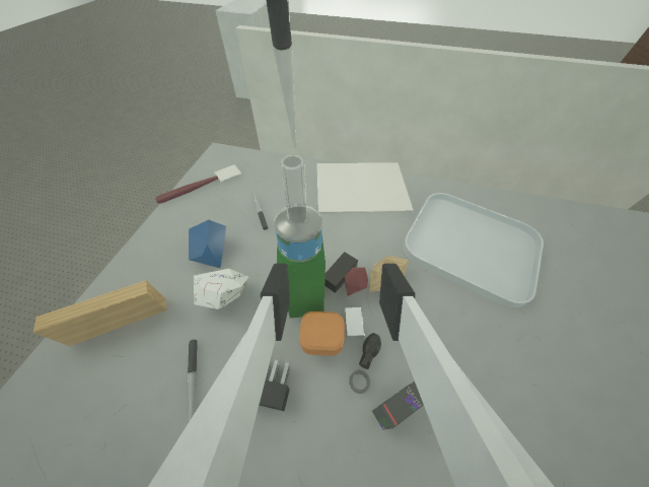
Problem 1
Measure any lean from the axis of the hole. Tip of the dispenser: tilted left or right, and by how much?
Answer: Right by 2°
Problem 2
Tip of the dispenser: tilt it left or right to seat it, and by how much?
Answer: Left by 2°
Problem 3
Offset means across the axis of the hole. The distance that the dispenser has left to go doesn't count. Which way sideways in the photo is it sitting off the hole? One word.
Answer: right
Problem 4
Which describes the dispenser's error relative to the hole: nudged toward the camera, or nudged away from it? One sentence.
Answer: It's nudged toward the camera.
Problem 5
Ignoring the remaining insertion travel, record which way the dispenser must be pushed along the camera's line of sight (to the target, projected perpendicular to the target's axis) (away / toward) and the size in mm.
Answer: Away, 4 mm
